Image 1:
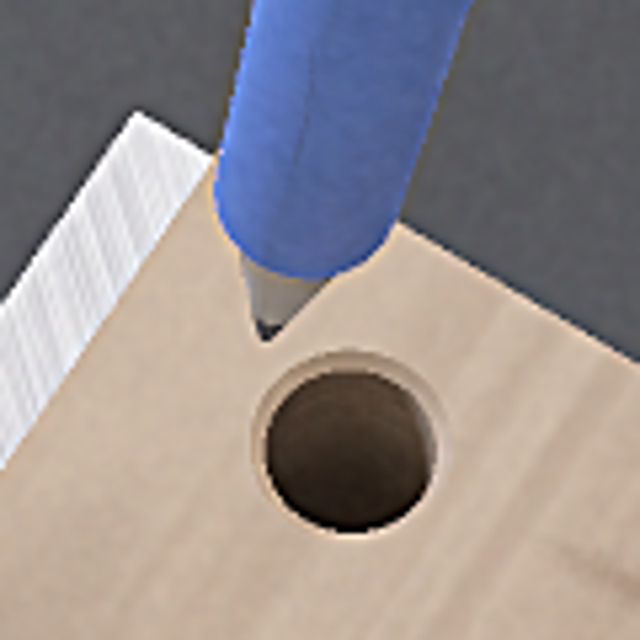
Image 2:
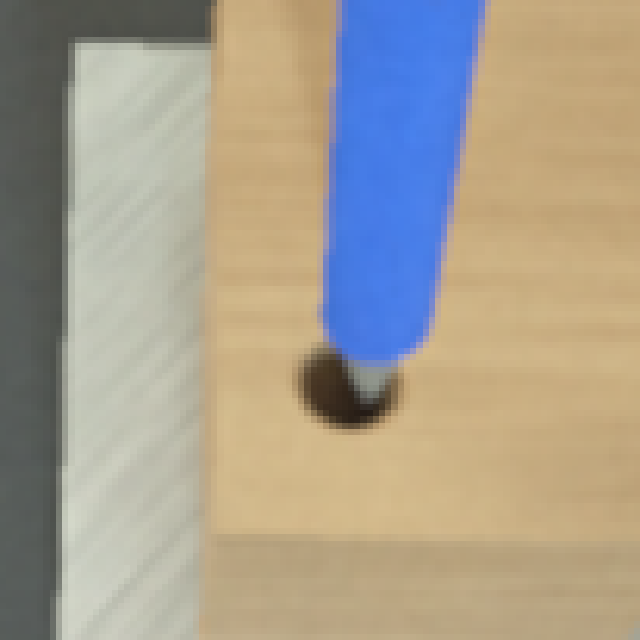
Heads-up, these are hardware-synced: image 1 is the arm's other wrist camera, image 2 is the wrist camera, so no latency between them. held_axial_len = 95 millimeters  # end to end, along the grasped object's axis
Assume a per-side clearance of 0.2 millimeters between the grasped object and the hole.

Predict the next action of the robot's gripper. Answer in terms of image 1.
Tilt the grasped object's rear end 3° left and 2° closer to the camera, pivoting on its bottom. Shift the grasped object 5.2 mm right and 1.8 mm closer to the camera. Then push it straight in.
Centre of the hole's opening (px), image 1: (351, 446)
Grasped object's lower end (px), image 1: (266, 334)
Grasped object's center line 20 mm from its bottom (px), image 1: (316, 160)
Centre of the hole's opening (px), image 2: (352, 377)
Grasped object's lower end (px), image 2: (367, 399)
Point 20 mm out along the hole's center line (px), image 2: (376, 282)
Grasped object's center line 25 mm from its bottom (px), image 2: (382, 262)
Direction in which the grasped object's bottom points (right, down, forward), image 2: [0.07, 0.27, 0.96]
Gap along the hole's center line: 9.0 mm
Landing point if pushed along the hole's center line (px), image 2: (356, 437)
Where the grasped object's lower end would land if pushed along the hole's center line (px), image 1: (257, 396)
